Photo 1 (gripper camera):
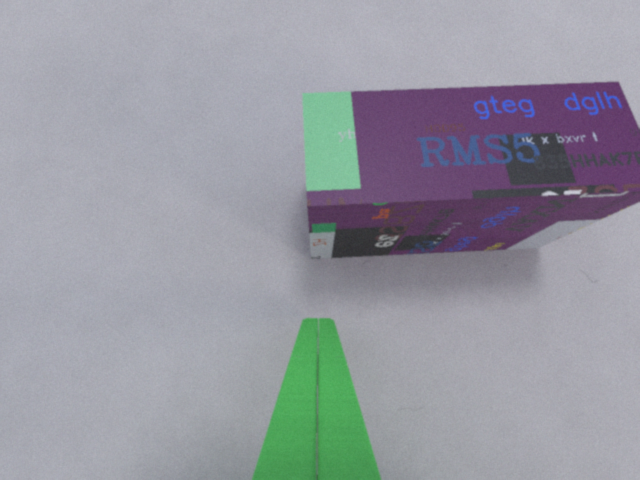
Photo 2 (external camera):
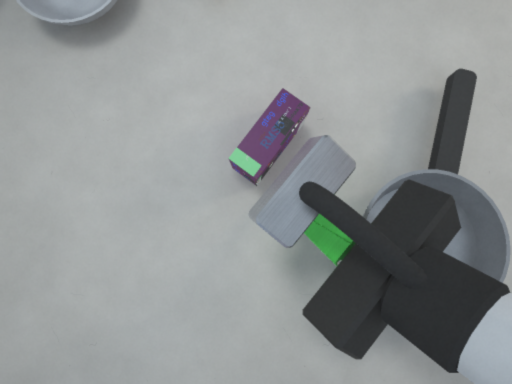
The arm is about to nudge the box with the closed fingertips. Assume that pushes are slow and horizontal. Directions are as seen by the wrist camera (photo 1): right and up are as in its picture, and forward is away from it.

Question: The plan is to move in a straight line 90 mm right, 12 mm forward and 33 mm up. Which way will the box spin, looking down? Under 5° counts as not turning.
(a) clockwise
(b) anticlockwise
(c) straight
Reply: b
